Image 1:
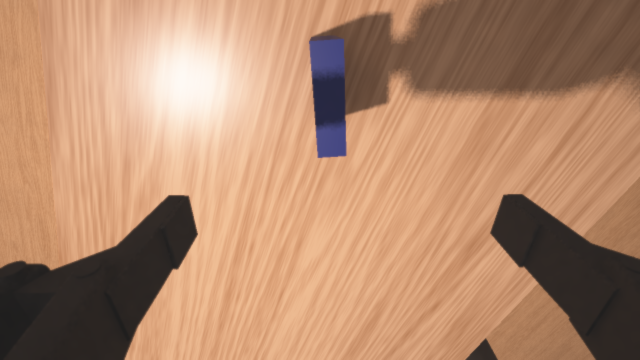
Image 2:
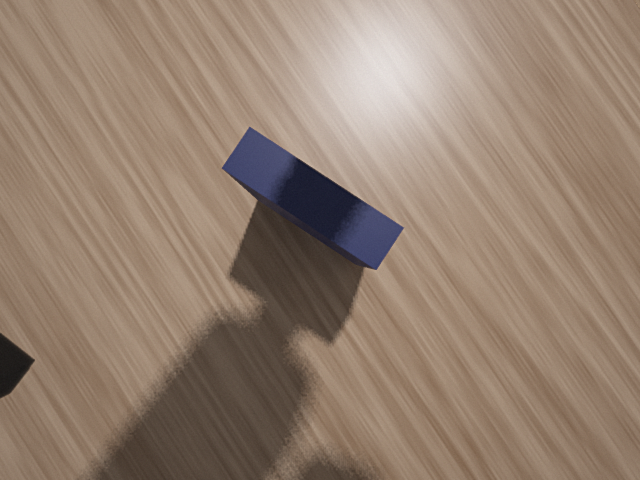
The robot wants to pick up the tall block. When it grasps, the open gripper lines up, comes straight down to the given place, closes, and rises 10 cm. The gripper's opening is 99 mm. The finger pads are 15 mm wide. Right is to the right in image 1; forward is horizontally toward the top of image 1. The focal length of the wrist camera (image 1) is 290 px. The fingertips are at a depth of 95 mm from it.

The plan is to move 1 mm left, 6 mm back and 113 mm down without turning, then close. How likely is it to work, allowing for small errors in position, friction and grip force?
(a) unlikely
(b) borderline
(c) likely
c
